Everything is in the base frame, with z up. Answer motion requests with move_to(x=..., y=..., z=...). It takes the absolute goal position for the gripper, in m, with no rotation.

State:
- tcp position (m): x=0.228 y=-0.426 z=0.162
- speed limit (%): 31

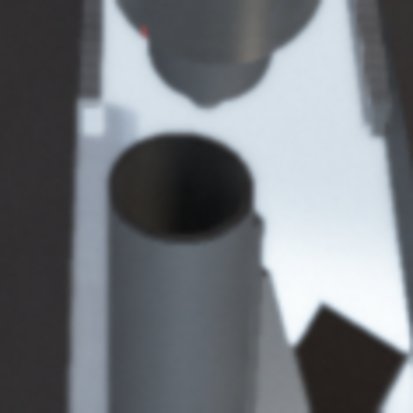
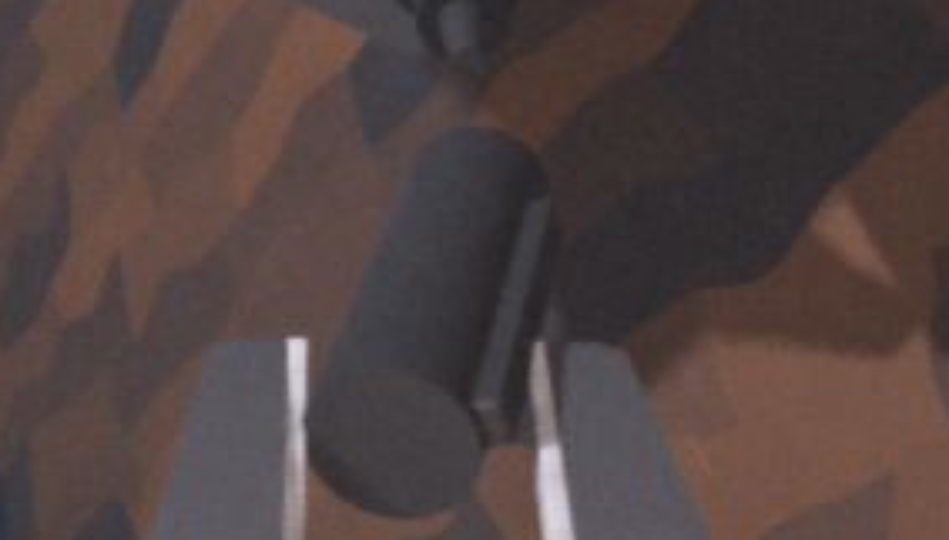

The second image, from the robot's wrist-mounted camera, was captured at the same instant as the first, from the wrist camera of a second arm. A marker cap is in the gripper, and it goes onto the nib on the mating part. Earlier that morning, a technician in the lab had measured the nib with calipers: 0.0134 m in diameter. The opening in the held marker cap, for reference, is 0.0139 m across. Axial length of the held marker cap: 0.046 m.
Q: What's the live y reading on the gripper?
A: -0.426 m
